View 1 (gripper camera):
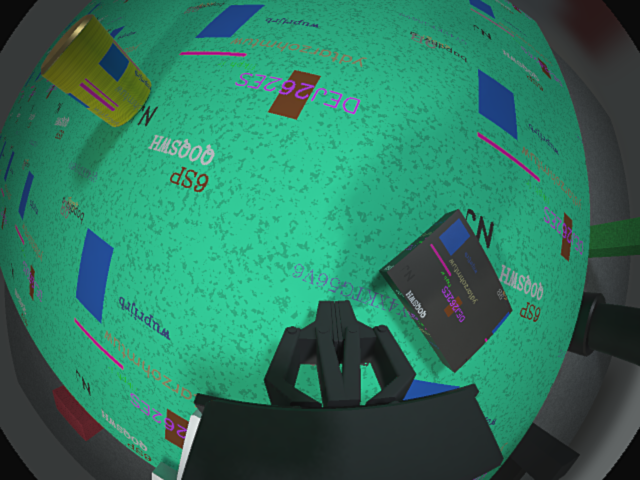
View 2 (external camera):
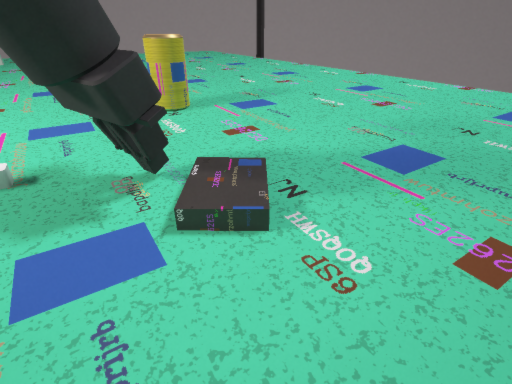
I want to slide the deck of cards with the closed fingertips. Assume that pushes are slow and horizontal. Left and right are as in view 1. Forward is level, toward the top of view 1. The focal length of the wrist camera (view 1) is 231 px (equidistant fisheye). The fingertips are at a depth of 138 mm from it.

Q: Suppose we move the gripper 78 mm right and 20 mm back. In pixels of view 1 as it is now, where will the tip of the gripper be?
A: (442, 333)

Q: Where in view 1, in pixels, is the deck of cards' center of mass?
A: (454, 293)

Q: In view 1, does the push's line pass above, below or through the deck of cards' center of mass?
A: Below it

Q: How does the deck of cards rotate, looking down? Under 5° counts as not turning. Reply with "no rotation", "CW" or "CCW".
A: CCW

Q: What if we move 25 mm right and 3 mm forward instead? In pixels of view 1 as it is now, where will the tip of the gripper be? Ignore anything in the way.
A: (373, 308)

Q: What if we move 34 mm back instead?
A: (332, 362)

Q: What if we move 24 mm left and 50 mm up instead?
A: (284, 341)

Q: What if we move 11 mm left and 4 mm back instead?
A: (315, 320)
